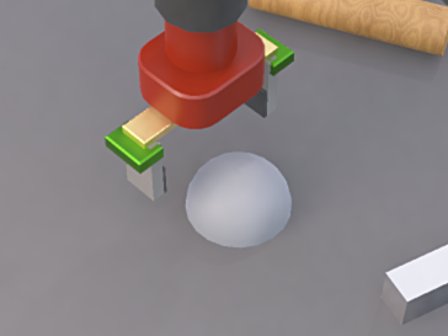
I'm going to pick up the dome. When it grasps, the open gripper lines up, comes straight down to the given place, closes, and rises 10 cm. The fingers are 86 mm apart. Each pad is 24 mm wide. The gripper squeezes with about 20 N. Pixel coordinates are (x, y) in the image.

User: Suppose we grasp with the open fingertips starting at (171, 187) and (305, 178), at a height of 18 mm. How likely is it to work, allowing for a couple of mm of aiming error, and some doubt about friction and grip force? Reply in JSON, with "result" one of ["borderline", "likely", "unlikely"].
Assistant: {"result": "borderline"}
